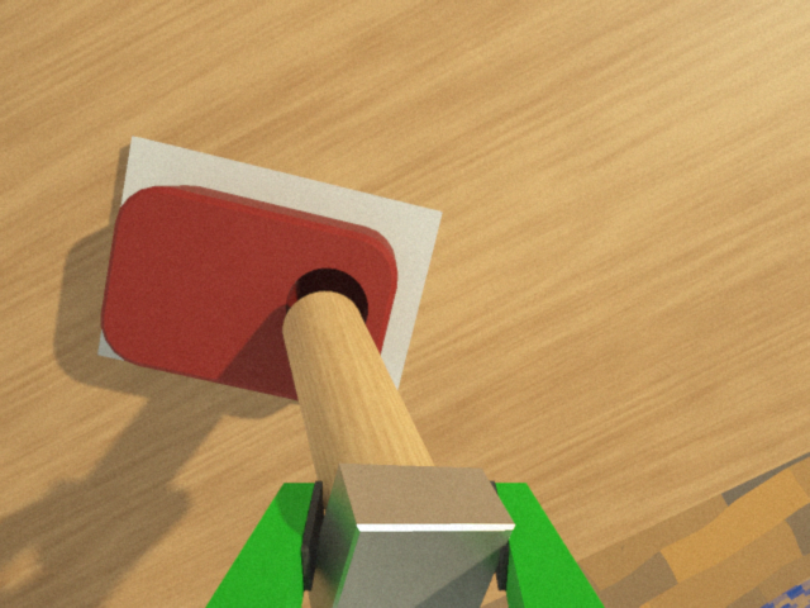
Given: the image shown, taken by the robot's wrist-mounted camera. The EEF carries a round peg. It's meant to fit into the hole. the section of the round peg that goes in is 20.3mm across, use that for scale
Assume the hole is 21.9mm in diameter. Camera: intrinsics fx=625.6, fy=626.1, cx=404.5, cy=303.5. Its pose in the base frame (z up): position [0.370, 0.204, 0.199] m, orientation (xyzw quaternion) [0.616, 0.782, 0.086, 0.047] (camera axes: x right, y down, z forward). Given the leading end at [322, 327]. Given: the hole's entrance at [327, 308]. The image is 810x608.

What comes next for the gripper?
Swing the round peg's back end 14° left and 14° toward the top of the picture, pivoting on its leading end. Move the round peg 0.8 mm right and 3.9 mm toward the top of the picture. Then slide it straight in.
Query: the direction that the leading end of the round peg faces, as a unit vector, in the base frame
[-0.18, -0.30, -0.94]
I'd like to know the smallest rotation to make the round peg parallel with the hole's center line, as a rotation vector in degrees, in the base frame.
[18, -11, 0]
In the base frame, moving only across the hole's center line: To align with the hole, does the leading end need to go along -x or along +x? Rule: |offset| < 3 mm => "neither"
-x
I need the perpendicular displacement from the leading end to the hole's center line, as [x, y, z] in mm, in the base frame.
[-4.0, -0.1, 0.0]
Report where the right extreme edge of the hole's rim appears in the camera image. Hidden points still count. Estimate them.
[368, 308]
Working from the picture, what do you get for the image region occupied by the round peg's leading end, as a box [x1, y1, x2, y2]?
[282, 291, 360, 361]
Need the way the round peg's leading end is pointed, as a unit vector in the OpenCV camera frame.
[-0.28, -0.42, 0.86]
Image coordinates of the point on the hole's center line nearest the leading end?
[325, 312]
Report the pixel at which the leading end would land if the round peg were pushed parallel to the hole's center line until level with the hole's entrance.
[324, 323]
